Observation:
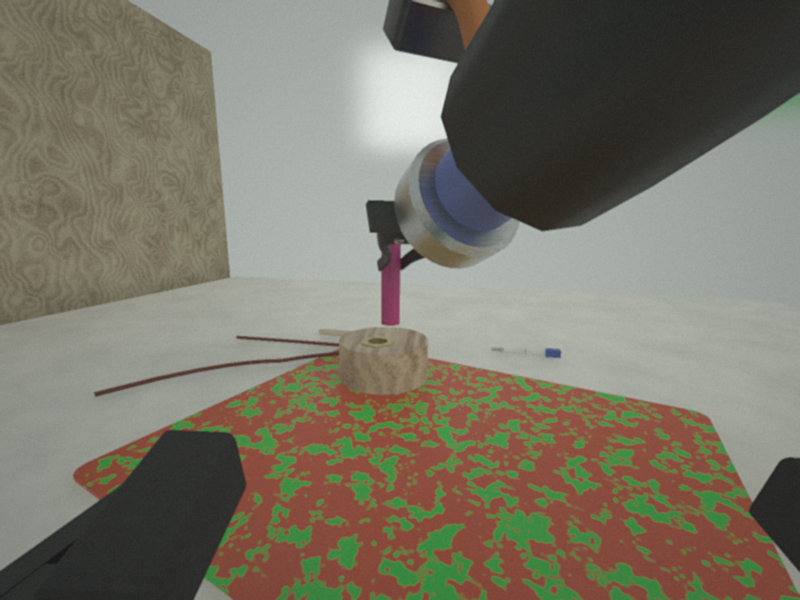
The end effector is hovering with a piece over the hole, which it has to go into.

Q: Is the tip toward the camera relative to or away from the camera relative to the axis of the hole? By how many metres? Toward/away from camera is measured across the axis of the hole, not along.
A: Unclear from this view: probably between 0.0030 m toward and 0.0080 m away. I'd look again from closer, or from another side.

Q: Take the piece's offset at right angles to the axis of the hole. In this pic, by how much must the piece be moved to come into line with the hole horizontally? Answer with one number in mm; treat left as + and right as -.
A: +9.8 mm

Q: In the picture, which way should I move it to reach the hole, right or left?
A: left

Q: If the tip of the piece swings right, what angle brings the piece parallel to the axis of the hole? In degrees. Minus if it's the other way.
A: 0
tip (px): [390, 323]
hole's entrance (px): [377, 341]
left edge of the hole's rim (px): [367, 341]
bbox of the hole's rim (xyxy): [367, 337, 387, 344]
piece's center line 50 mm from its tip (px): [390, 258]
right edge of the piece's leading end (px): [399, 323]
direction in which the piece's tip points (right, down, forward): [-0.01, 0.98, 0.20]
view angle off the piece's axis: 75°
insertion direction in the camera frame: [-0.01, 0.98, 0.20]

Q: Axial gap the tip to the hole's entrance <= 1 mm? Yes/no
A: no
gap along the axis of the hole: 0.0139 m
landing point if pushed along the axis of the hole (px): [390, 340]
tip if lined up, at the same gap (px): [377, 323]
